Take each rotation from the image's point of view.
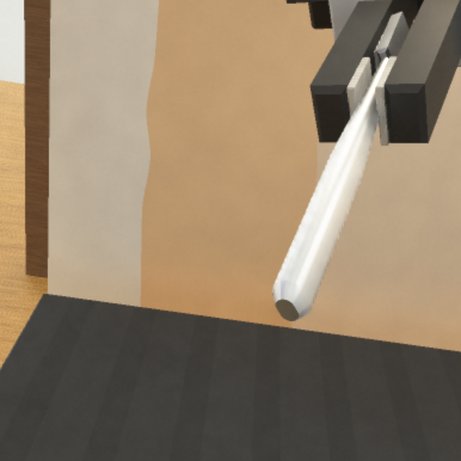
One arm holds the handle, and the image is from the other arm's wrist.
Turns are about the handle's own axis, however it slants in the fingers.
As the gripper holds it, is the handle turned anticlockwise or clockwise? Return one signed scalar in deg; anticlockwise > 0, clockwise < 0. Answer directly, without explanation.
16

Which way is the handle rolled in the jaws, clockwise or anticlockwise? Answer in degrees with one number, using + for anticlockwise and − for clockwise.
16
